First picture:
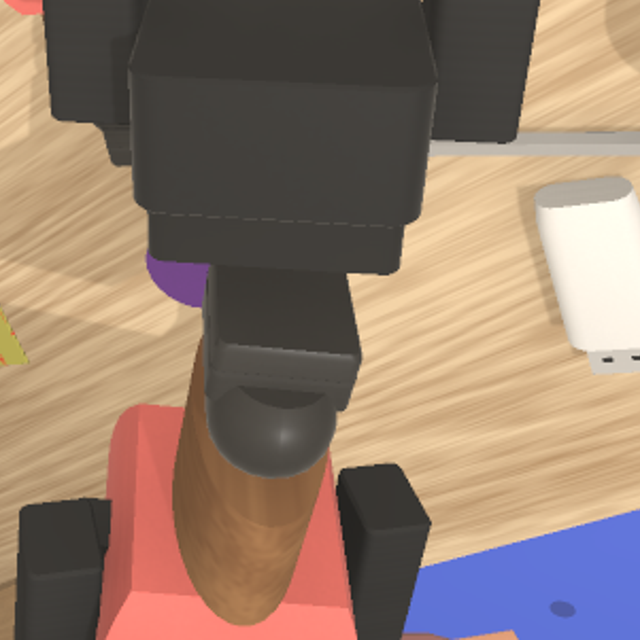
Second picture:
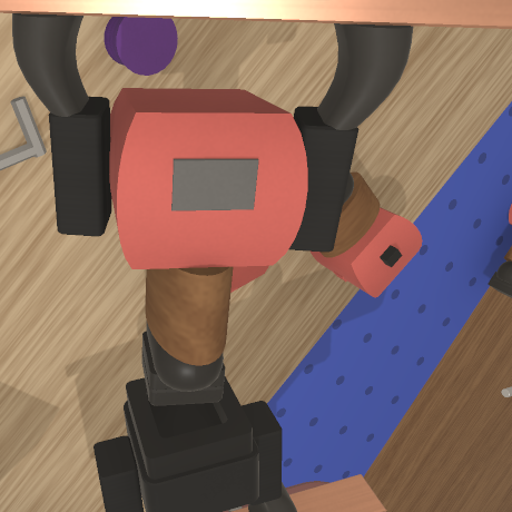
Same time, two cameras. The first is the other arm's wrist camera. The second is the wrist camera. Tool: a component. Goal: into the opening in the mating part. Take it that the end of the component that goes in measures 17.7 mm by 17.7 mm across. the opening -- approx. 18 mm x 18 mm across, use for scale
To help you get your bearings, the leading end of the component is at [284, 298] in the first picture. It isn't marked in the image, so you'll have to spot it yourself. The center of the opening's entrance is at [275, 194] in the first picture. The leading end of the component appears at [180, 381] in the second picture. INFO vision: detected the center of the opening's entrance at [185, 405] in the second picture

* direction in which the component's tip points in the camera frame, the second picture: [-0.03, 0.94, 0.35]
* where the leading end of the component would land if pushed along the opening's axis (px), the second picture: [183, 418]
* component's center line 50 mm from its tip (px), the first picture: [224, 543]
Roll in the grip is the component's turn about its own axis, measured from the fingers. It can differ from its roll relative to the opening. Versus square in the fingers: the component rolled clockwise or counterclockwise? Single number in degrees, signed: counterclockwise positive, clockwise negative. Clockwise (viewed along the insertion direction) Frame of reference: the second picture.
13
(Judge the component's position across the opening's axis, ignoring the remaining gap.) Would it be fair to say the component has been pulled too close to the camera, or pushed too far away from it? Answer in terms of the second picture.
pulled
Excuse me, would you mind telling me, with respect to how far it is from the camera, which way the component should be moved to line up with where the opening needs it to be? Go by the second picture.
Farther from the camera
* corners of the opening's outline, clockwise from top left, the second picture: [144, 390], [206, 375], [229, 421], [161, 439]
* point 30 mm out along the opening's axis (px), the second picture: [176, 312]
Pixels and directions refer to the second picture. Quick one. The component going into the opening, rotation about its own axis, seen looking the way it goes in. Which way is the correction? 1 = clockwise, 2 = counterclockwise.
2
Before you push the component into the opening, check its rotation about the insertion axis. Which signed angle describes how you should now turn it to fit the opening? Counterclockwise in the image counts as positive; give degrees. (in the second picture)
+6°
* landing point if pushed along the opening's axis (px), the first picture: [289, 216]
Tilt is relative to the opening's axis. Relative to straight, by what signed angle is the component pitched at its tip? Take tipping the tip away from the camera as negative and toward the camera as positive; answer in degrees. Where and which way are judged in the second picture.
+4°
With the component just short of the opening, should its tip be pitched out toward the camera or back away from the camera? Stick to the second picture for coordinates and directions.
Back away from the camera
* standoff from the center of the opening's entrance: 12 mm
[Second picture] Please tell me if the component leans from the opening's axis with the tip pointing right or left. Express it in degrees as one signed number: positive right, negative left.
-7
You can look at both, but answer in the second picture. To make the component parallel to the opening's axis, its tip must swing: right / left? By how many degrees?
right, 7°
